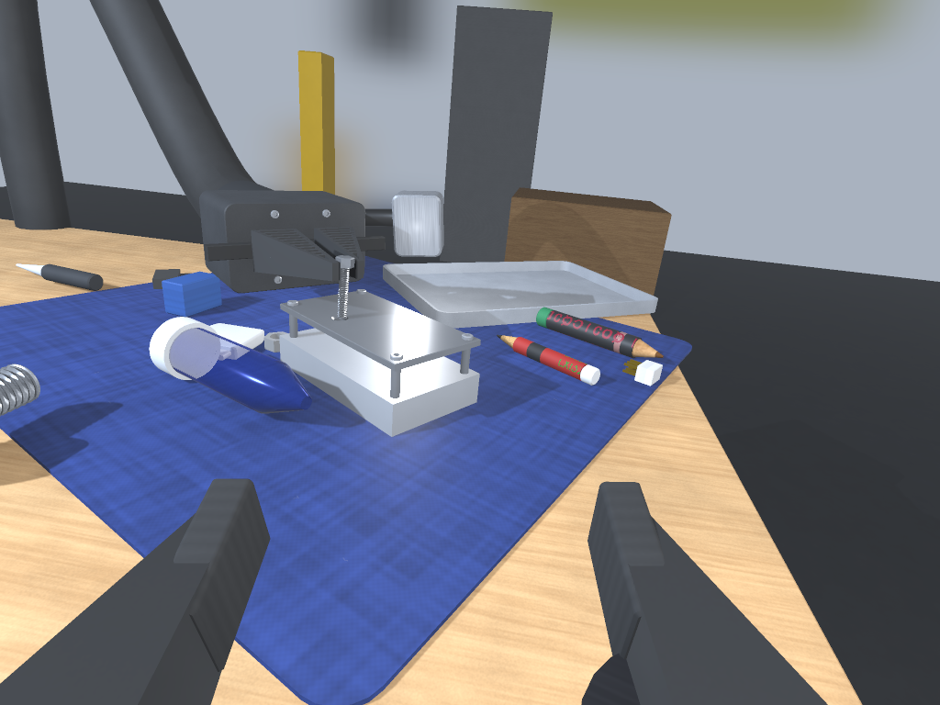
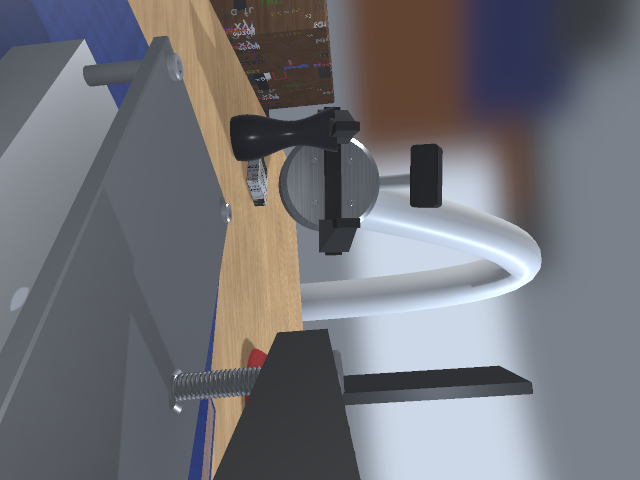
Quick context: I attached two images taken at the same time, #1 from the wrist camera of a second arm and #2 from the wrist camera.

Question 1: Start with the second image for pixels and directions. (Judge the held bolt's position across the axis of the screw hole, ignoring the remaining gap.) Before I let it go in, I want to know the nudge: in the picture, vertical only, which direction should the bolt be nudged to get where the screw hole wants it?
Down
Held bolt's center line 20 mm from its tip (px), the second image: (266, 379)
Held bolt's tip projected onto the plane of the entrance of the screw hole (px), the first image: (342, 317)
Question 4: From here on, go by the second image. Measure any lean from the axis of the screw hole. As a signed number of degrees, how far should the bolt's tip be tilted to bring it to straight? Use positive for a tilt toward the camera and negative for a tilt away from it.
+3°
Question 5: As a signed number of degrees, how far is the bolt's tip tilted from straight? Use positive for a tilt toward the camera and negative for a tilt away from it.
-3°
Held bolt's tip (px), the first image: (342, 317)
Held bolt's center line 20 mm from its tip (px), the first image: (343, 284)
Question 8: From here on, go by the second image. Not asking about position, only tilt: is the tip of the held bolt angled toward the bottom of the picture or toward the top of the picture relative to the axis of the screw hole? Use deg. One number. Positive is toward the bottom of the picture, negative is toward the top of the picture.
1
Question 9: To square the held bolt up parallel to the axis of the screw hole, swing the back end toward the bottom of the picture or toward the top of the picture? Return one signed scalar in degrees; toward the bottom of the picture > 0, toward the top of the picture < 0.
1
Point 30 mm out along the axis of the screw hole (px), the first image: (339, 268)
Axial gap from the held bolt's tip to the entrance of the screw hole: 0.3 mm
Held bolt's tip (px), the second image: (176, 387)
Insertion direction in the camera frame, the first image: [-0.09, 0.92, 0.38]
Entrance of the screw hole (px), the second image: (177, 391)
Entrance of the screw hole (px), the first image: (339, 318)
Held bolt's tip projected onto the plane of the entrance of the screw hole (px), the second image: (175, 387)
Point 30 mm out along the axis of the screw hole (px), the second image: (312, 383)
